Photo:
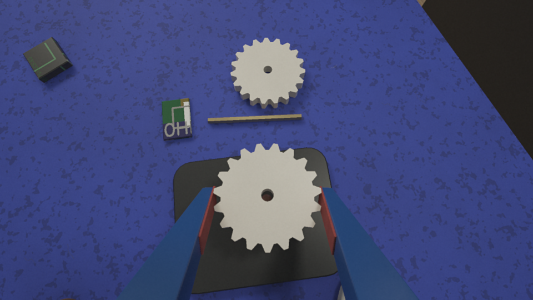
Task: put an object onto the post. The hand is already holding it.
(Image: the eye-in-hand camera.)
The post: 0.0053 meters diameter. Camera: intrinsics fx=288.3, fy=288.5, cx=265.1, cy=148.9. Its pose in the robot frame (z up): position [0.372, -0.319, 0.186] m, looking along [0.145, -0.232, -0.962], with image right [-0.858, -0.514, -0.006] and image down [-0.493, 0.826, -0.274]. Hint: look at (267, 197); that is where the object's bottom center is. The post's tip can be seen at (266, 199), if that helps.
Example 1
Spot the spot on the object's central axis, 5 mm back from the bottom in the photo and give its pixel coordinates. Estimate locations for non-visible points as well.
(267, 195)
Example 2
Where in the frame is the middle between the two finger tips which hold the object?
(267, 194)
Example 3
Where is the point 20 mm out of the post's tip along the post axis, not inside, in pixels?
(266, 194)
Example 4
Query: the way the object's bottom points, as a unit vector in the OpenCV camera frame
[0.01, 0.27, 0.96]
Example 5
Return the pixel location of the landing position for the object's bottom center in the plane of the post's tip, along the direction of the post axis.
(267, 197)
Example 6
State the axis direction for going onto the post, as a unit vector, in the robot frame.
[0.00, 0.00, -1.00]
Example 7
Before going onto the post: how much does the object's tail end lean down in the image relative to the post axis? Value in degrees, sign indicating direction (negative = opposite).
0.0
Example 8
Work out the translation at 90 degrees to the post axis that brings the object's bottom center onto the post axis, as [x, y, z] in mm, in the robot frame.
[0.1, 0.8, 0.0]
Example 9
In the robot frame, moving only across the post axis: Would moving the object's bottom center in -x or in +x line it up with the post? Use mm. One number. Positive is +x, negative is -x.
0.1
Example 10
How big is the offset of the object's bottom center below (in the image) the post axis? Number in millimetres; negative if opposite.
-0.6
